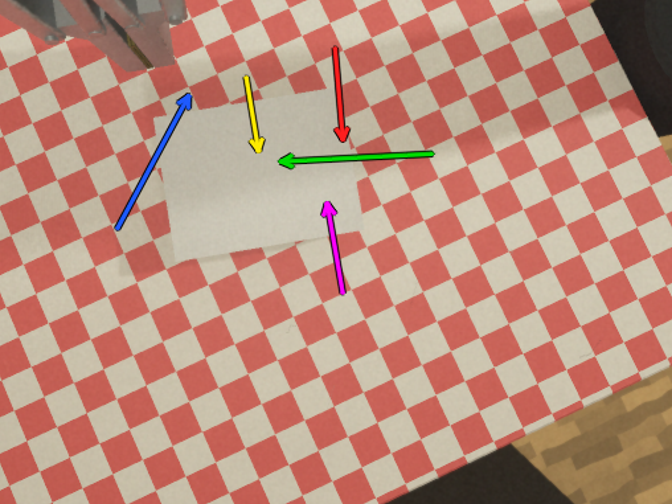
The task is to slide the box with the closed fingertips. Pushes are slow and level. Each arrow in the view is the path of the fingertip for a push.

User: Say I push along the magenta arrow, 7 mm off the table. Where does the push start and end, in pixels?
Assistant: From (342, 292) to (327, 203)

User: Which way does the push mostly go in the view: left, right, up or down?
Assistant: up

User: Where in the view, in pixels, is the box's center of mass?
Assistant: (259, 176)

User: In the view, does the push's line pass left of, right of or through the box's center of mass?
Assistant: Right of it

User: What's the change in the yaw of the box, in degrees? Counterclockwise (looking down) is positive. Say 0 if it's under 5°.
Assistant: 20
